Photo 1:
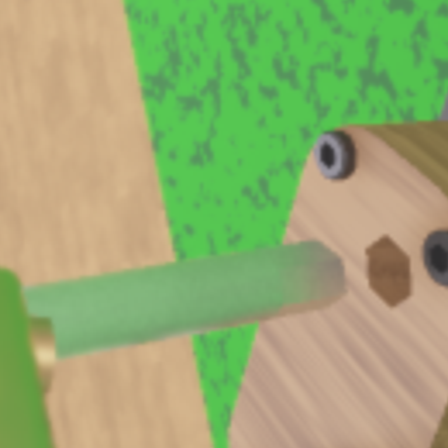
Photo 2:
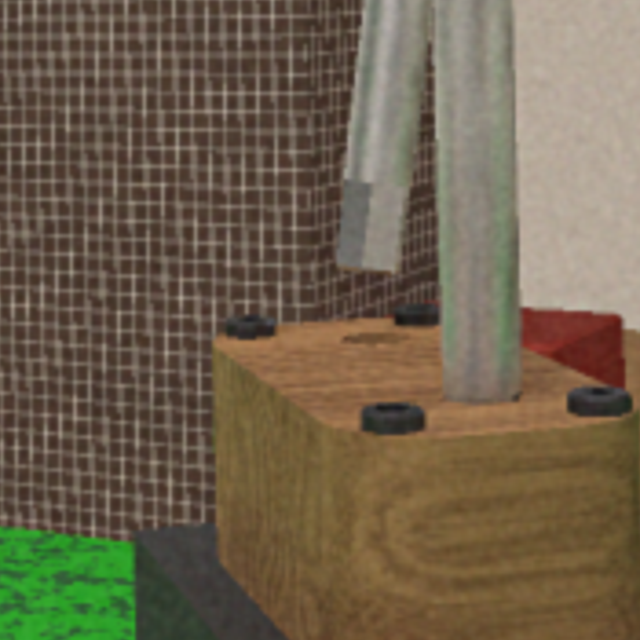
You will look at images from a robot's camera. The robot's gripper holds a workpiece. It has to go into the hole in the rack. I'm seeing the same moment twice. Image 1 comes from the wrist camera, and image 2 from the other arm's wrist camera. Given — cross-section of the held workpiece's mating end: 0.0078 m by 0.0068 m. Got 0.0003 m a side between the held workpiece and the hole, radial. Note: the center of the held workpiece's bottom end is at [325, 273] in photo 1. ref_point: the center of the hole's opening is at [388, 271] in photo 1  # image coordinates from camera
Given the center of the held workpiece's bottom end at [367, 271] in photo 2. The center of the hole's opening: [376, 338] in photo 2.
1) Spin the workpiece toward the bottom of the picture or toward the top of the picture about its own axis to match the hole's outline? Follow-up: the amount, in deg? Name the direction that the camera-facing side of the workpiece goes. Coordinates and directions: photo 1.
3° down

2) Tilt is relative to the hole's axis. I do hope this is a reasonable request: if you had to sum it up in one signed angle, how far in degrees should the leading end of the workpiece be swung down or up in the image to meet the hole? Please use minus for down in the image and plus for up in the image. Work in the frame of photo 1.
-4°

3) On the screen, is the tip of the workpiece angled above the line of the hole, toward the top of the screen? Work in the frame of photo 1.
Yes

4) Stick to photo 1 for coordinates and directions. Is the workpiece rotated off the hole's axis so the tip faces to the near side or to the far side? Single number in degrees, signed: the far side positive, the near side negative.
9

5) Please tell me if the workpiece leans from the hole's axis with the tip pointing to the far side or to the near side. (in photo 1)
far side
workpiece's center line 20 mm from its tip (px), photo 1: [184, 297]
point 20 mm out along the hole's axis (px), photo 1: [233, 284]
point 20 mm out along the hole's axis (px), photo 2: [371, 161]
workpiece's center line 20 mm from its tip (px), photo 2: [387, 95]
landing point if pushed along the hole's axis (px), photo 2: [369, 339]
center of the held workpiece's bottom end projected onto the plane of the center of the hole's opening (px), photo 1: [383, 268]

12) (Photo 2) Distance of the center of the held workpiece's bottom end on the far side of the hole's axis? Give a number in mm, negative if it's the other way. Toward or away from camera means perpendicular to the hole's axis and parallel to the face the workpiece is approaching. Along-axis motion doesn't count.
-0.5
